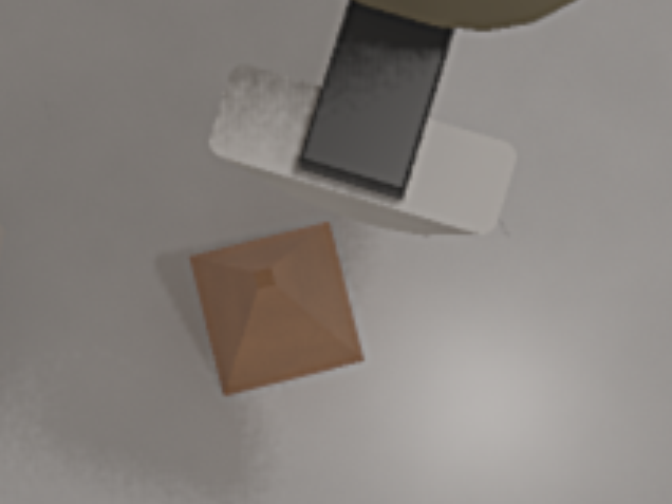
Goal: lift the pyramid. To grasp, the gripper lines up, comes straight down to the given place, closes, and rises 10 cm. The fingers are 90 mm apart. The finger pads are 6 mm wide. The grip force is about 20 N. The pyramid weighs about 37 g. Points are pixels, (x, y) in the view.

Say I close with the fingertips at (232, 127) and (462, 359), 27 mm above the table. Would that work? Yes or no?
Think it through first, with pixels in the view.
Way in: clear.
Between the pads: nothing. They close 4 mm to the side of it.
Answer: No
